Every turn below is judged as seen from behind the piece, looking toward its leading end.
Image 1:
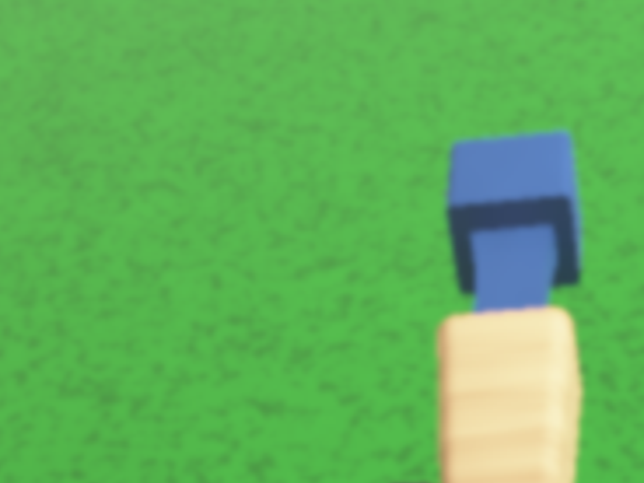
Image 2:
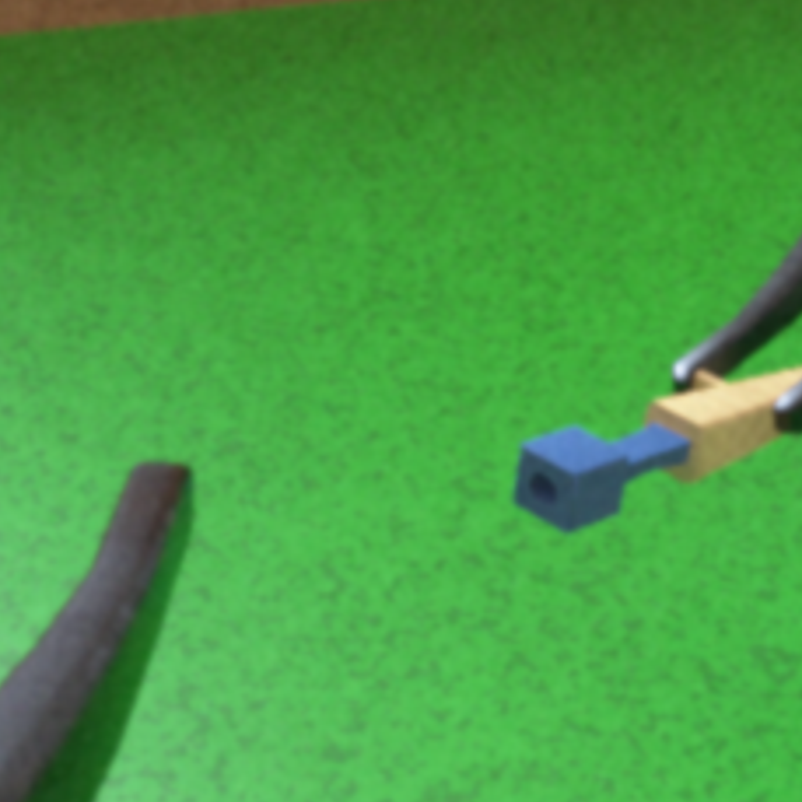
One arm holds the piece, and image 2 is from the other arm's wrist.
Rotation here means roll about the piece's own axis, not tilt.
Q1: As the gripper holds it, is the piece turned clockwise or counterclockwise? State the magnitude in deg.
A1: 8° counterclockwise
